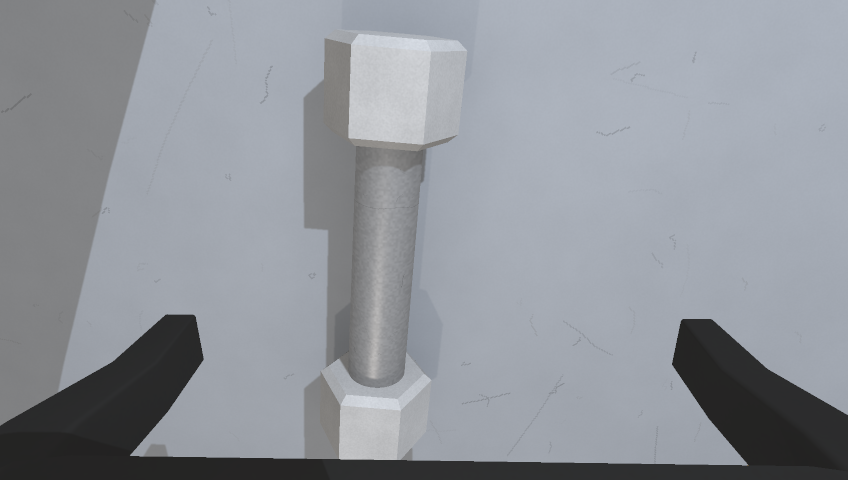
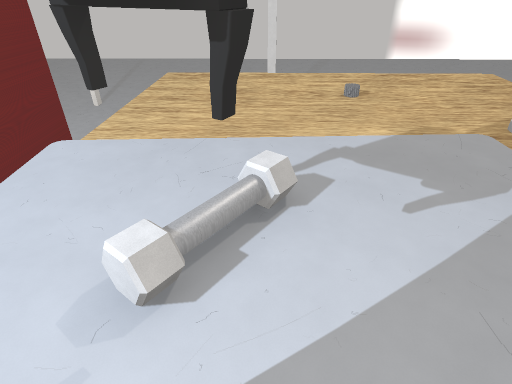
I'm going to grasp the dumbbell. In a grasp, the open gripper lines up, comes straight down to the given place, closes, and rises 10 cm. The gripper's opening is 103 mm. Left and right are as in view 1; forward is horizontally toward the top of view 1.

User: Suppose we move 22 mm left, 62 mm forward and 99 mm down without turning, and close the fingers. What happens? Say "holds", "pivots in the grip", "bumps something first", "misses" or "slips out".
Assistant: slips out
